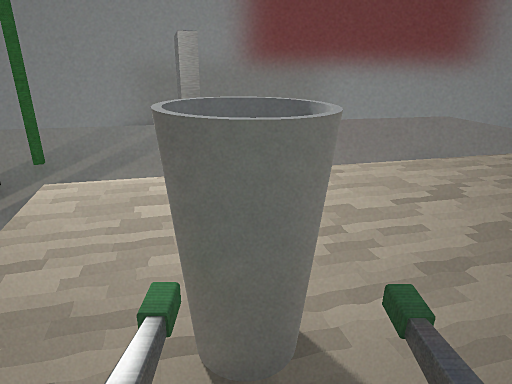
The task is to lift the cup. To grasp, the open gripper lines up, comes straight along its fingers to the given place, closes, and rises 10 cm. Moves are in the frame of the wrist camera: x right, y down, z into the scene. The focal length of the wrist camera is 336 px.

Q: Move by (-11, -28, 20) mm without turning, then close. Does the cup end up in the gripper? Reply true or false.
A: true

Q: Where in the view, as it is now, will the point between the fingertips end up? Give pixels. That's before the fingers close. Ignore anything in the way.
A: (249, 204)

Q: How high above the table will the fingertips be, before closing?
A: 73 mm

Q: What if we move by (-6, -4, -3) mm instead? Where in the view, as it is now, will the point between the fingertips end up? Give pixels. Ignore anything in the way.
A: (264, 283)

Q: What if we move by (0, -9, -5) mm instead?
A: (283, 268)

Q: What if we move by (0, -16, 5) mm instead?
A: (281, 243)

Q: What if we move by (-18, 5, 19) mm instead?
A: (230, 291)
